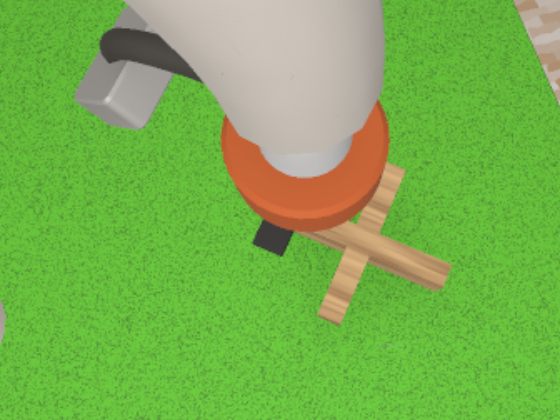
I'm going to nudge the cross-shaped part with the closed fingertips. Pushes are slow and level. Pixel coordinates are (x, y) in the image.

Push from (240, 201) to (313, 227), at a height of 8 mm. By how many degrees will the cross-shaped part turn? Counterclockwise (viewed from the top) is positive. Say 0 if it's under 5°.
0
